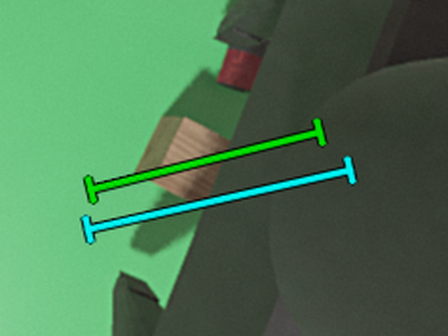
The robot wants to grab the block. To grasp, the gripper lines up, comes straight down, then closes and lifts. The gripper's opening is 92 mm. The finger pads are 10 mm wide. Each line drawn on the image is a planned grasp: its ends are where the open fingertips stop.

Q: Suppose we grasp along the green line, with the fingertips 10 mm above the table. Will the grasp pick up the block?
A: Yes
